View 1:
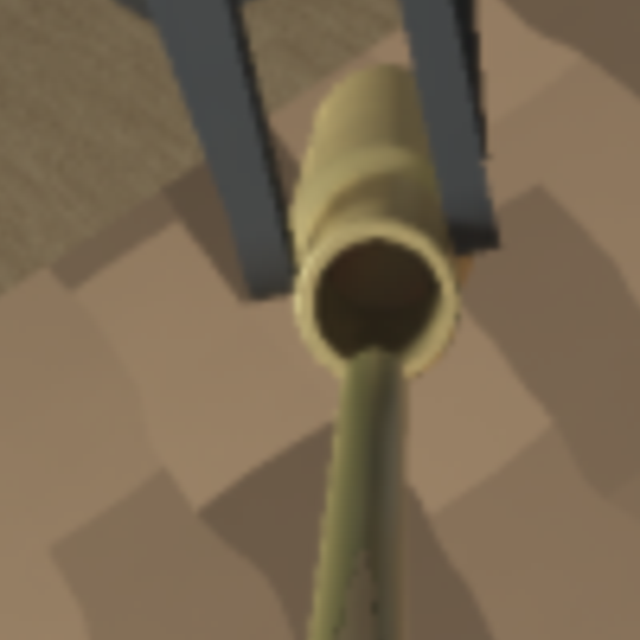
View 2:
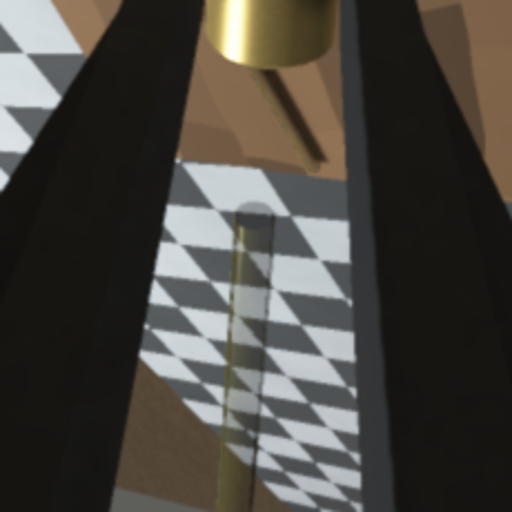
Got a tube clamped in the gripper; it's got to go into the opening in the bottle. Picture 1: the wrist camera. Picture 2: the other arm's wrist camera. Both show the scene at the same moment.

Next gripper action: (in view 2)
It's lined up and straight, so push it straight in.
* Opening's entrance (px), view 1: x=378, y=304
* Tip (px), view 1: x=375, y=383
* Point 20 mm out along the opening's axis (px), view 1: x=375, y=347
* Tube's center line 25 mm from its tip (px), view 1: x=370, y=451
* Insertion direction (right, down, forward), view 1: [0.00, -0.37, 0.93]
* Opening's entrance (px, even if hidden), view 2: x=270, y=34
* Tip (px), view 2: x=255, y=215
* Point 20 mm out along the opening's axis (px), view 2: x=260, y=174
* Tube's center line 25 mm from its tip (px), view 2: x=245, y=359
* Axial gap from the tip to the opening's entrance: 27.8 mm
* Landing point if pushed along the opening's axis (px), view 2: x=268, y=28
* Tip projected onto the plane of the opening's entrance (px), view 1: x=378, y=320
